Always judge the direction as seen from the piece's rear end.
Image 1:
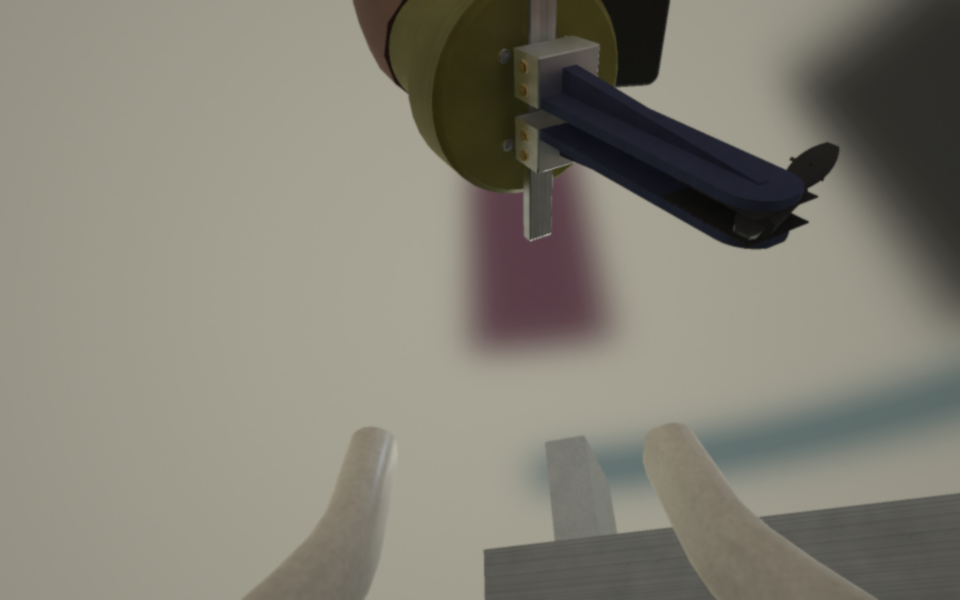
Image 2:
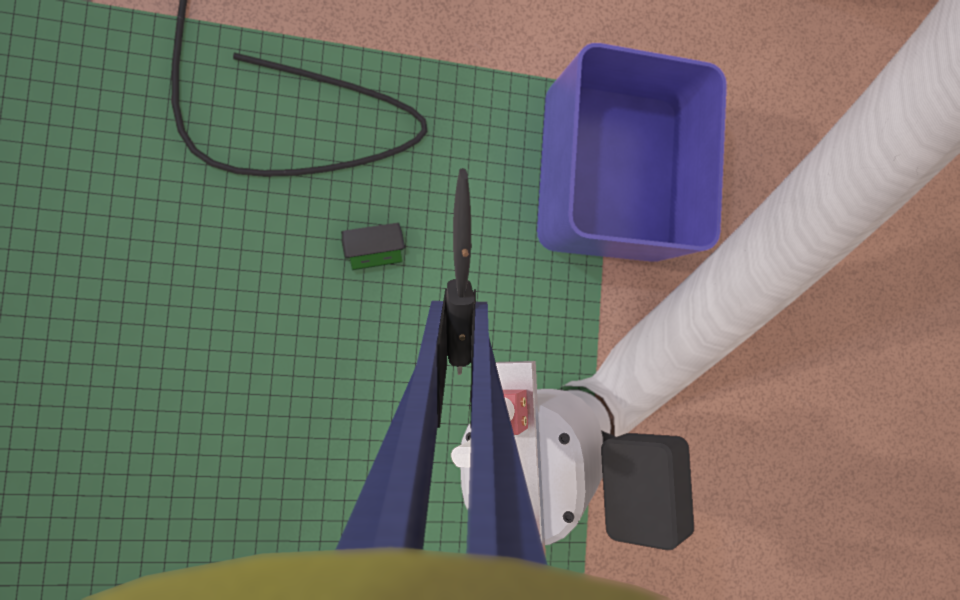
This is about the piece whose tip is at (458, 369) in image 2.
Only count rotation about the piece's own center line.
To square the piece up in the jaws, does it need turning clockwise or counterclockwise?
clockwise
